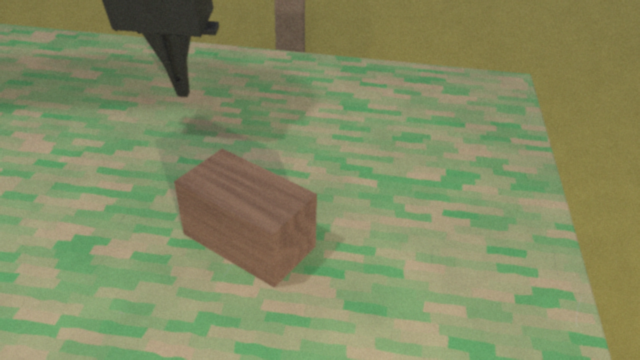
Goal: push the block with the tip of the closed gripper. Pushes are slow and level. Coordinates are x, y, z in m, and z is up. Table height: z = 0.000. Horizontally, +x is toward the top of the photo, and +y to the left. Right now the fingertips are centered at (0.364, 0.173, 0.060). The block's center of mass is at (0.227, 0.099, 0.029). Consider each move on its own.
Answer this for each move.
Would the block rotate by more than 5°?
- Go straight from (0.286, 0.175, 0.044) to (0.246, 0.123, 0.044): No
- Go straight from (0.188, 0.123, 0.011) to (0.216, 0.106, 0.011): No
